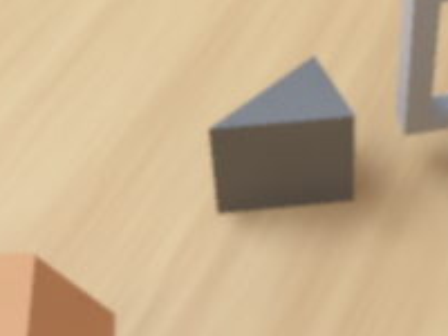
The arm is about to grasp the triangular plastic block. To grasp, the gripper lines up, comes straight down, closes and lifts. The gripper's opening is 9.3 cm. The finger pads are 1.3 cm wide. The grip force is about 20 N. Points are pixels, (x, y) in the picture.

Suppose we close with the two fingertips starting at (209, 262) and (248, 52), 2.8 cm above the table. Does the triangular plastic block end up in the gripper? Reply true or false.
true
